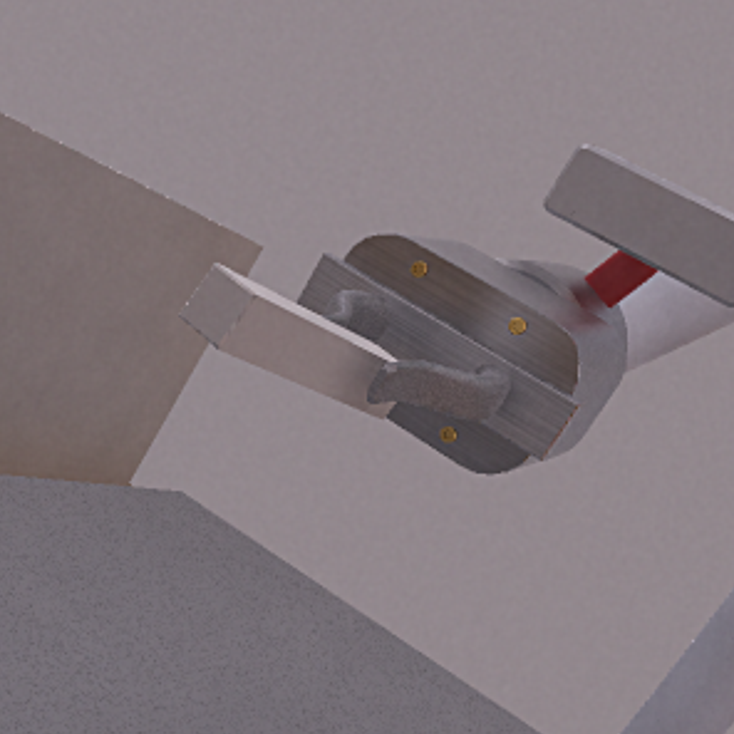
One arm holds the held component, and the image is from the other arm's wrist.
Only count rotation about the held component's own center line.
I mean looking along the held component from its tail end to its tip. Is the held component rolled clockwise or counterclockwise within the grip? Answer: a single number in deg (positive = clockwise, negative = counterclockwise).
-4
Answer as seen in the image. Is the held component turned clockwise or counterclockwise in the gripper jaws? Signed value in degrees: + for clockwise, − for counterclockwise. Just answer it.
4
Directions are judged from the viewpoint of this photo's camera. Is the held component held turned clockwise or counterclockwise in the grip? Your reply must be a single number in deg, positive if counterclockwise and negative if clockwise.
-4
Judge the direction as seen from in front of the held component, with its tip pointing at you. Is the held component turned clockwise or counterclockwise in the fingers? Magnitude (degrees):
clockwise, 4°
